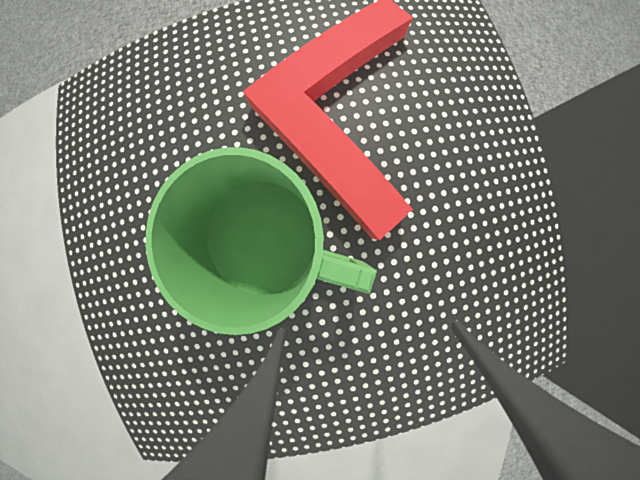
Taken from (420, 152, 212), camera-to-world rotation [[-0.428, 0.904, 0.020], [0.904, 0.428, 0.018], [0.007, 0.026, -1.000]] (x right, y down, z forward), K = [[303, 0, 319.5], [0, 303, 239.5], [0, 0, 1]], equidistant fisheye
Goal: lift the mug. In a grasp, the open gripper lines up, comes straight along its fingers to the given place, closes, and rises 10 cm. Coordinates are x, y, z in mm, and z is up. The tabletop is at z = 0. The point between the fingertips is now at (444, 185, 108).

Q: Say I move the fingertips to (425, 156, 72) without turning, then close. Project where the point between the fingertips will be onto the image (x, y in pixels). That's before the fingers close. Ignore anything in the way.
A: (321, 246)

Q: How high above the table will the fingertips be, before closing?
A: 72 mm

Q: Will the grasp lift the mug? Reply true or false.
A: true

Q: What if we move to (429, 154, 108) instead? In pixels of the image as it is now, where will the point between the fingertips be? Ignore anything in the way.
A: (312, 257)

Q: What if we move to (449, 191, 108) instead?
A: (379, 347)

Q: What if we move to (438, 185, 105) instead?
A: (378, 314)

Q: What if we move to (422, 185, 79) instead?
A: (382, 268)

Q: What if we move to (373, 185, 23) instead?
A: (395, 188)

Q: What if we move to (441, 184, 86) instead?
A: (365, 308)

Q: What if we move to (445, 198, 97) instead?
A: (395, 337)
